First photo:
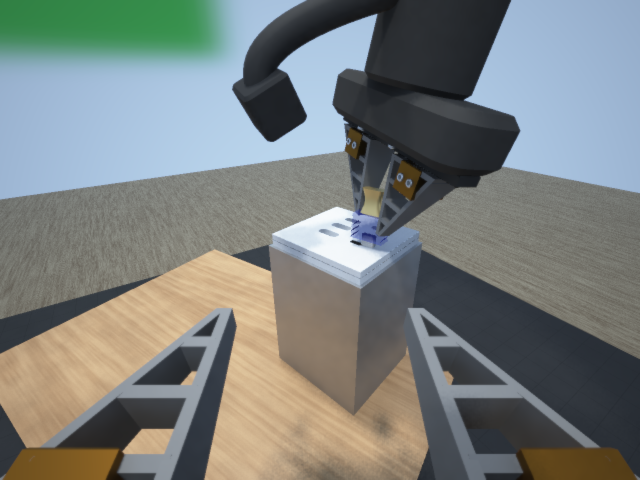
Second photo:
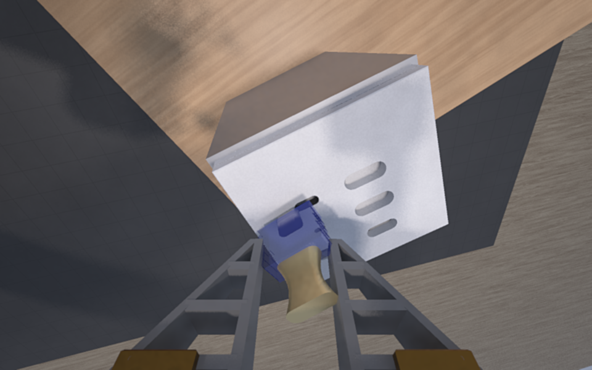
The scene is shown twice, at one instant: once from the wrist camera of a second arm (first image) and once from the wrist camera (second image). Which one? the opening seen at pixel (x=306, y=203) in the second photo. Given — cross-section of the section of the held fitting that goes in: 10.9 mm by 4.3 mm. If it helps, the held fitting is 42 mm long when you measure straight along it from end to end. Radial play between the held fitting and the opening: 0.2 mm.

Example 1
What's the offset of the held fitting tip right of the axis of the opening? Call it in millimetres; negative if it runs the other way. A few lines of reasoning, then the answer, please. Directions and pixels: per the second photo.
Tip at [287, 215], opening at [306, 203]
Gap along the axis ≈ 0.7 mm
Pushed straight in, it lands at [287, 214]
Its miss has a component of 22.2 px left
Scale that way ≈ 2.32 px/mm
Offset = 22.2 / 2.32 = 9.6 mm
Final answer: -9.6

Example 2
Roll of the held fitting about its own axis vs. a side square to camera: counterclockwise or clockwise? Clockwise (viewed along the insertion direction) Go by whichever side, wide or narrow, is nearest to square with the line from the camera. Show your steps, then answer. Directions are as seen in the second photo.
Across its tip, its midline runs from [277, 221] to [297, 209]
Square to the camera, that would run from [275, 219] to [298, 212]
So it's rolled about 19° counterclockwise
Final answer: Counterclockwise

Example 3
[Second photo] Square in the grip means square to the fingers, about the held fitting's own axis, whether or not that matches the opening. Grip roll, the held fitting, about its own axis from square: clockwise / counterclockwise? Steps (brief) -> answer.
Across its tip, its midline runs from [277, 221] to [297, 209]
Square in the fingers, that would run from [275, 217] to [298, 214]
So it's rolled about 30° counterclockwise
Final answer: Counterclockwise

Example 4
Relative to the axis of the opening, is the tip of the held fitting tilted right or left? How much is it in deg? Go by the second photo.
0°

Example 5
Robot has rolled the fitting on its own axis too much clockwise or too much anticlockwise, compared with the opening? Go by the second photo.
anticlockwise

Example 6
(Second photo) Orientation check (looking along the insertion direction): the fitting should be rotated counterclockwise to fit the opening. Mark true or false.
False

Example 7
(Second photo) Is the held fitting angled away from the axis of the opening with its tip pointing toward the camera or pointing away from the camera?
Toward

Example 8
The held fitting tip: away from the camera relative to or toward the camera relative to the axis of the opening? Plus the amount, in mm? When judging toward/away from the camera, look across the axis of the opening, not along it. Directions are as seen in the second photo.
2.4 mm away
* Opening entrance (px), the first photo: [356, 242]
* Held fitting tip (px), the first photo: [368, 245]
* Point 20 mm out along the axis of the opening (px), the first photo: [357, 218]
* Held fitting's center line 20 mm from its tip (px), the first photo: [371, 219]
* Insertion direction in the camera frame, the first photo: [0.01, 0.90, 0.45]
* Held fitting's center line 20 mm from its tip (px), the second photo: [296, 250]
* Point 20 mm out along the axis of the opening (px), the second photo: [318, 233]
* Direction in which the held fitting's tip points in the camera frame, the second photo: [-0.20, -0.53, 0.82]
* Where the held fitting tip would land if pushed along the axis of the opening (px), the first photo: [368, 246]
